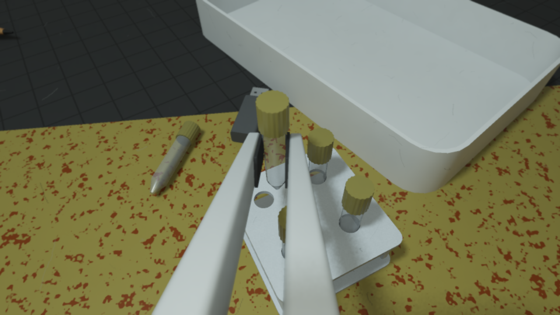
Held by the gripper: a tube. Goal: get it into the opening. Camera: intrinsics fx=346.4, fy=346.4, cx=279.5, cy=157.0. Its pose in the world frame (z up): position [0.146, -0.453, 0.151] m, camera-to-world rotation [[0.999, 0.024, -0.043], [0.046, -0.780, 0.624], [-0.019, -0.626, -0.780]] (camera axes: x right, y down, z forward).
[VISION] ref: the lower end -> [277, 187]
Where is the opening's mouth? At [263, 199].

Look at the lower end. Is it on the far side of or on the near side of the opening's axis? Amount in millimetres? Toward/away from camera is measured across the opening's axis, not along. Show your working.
Lower end at [277, 187], opening at [263, 199]
Gap along the axis ≈ 10.8 mm
Pushed straight in, it lands at [277, 200]
Its miss has a component of 1.6 px to the near side
Scale that way ≈ 1.73 px/mm
Offset = 1.6 / 1.73 = 0.9 mm
So: Near side, 0.9 mm
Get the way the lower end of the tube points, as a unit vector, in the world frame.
[0.00, 0.01, -1.00]
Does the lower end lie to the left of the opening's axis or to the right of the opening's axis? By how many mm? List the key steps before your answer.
Lower end at [277, 187], opening at [263, 199]
Gap along the axis ≈ 10.8 mm
Pushed straight in, it lands at [277, 200]
Its miss has a component of 13.7 px right
Scale that way ≈ 2.03 px/mm
Offset = 13.7 / 2.03 = 6.7 mm
So: Right, 6.7 mm
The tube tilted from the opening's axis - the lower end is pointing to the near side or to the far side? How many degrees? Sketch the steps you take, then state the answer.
If it were straight, the tube would be seen about 34° from end-on
It's seen about 33° from end-on
Its rear end leans 34 - 33 = 1° to the near side, so its lower end points to the far side
So: Far side, 1°
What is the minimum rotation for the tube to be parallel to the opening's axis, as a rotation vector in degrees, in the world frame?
[-1, 0, 0]
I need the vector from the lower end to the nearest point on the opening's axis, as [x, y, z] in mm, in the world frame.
[-6.8, 0.1, 0.0]
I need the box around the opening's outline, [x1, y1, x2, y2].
[253, 190, 274, 208]
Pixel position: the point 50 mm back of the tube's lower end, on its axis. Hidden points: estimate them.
[272, 110]
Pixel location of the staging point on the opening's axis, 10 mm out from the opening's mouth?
[262, 188]
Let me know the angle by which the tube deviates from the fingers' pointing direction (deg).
62°
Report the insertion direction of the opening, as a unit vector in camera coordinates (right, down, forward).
[0.02, 0.63, 0.78]
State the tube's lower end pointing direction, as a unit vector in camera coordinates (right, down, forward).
[0.02, 0.62, 0.79]
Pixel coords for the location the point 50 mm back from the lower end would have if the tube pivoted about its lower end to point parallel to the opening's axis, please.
[273, 109]
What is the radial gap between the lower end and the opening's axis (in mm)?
6.8 mm
